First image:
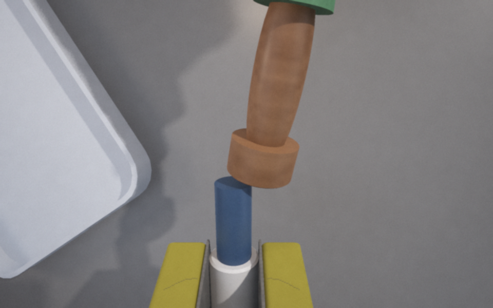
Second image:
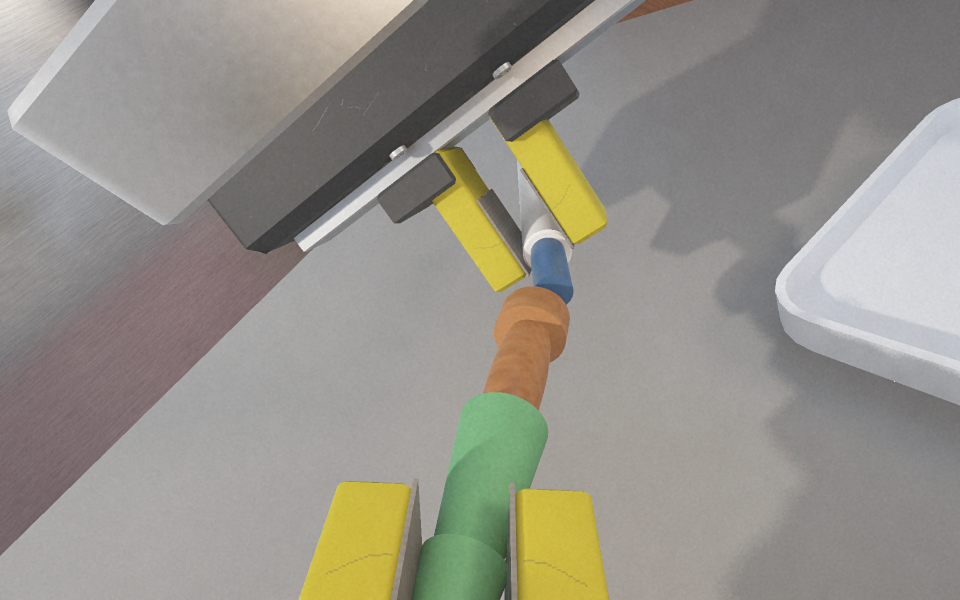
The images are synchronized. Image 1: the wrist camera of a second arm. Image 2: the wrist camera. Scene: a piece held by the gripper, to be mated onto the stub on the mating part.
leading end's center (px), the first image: [258, 172]
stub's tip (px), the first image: [233, 182]
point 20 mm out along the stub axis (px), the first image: [232, 104]
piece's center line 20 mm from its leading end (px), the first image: [274, 97]
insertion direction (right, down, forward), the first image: [0.00, 0.96, 0.27]
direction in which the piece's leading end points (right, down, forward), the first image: [-0.16, 0.91, 0.38]
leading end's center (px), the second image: [535, 315]
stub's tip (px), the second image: [553, 292]
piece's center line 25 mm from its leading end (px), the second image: [516, 379]
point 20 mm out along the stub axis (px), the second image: [560, 340]
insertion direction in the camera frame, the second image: [0.04, -0.52, 0.85]
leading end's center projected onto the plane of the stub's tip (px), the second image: [534, 310]
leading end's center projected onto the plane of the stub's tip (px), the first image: [258, 180]

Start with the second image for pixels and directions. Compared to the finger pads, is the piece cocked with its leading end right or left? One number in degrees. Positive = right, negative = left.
11.6

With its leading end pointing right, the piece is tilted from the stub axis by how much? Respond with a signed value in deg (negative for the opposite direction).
11.5

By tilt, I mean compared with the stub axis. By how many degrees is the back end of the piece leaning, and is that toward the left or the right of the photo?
11.5°, toward the left.

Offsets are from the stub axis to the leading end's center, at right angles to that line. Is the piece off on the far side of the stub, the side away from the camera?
Yes
